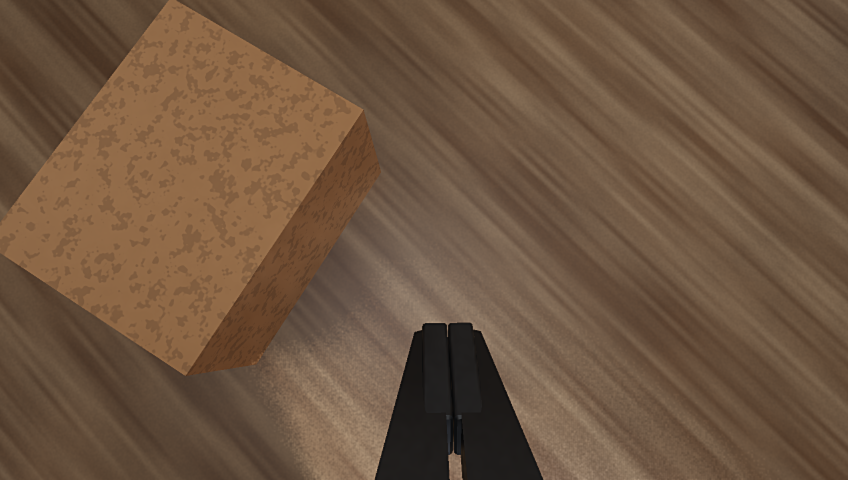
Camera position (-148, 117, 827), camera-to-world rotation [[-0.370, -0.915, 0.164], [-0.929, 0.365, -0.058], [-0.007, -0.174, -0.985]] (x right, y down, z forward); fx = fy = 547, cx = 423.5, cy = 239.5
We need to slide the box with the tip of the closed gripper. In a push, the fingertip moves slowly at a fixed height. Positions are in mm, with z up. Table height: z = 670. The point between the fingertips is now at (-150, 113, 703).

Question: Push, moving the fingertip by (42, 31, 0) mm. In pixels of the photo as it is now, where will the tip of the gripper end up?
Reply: (254, 219)

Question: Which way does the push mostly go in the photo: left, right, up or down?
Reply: left

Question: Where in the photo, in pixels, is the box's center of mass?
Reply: (218, 201)

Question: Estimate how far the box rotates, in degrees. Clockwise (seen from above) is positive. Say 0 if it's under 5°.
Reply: 0

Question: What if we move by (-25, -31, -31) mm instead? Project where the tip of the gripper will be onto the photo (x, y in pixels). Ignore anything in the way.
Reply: (582, 381)

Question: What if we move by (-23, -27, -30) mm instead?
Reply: (566, 382)

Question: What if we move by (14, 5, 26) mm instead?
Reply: (399, 276)

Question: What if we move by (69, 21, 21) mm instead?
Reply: (229, 57)

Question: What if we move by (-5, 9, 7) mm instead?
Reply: (415, 380)
